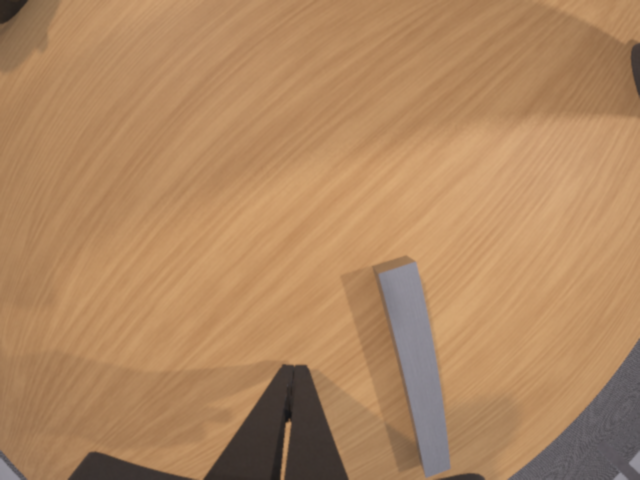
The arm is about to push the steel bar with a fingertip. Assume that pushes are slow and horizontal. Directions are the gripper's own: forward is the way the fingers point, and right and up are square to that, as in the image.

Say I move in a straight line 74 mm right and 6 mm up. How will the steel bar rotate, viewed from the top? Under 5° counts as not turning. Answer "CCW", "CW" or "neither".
CW

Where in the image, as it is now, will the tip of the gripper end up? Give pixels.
[442, 353]
